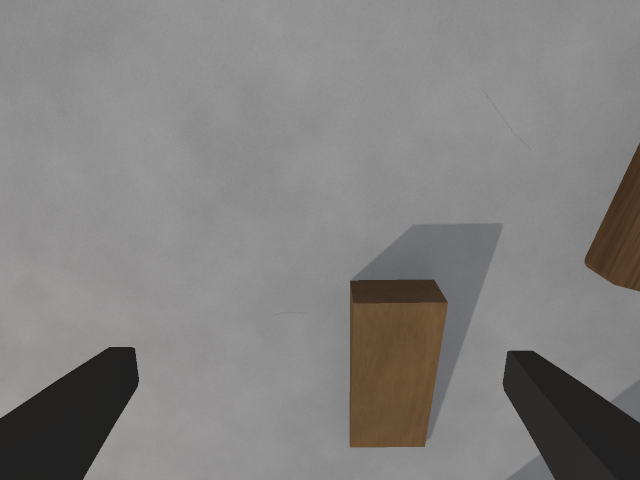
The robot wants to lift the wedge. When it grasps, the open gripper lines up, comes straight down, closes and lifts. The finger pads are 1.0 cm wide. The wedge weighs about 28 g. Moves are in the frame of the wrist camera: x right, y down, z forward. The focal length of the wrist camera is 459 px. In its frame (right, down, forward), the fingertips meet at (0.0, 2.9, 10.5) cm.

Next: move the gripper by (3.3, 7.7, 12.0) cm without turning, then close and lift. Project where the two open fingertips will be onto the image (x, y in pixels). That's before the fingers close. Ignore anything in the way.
(301, 455) and (473, 456)

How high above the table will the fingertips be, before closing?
1.0 cm

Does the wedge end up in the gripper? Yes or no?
No
